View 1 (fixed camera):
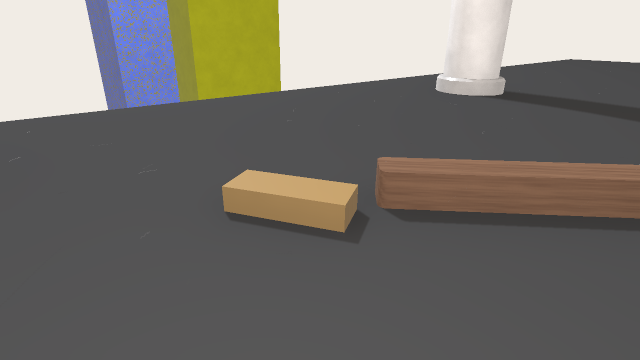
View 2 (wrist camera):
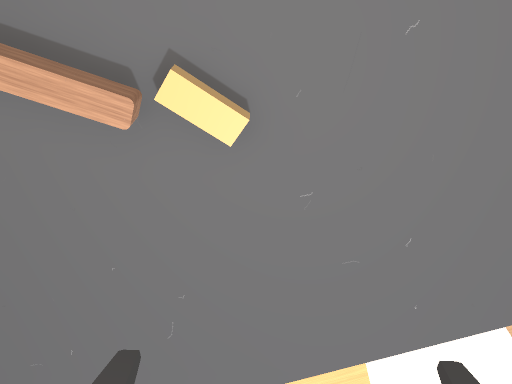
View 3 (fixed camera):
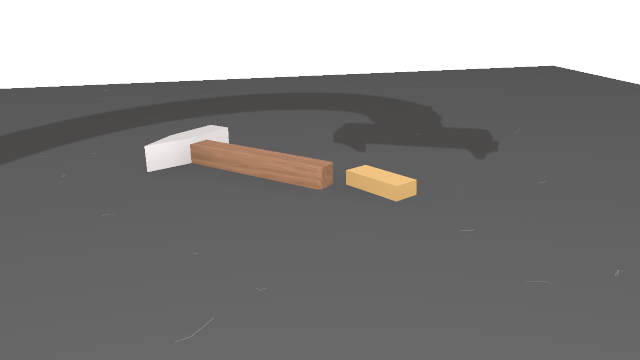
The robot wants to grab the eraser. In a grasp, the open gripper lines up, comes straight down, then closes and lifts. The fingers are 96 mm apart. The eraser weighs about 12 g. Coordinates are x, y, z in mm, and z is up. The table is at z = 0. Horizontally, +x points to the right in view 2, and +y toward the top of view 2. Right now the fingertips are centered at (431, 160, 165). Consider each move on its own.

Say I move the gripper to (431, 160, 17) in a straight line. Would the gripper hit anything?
No.

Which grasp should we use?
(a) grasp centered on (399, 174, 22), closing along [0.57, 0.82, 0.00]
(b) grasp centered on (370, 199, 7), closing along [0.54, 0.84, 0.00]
(b)

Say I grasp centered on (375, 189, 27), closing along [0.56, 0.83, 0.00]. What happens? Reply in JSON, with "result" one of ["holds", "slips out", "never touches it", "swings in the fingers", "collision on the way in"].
{"result": "never touches it"}

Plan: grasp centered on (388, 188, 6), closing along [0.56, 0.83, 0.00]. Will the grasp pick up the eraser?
Yes.

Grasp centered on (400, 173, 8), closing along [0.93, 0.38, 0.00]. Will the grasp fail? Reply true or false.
true

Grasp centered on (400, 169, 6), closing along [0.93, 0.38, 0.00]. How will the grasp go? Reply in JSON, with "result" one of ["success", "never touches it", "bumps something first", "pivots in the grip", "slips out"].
{"result": "slips out"}
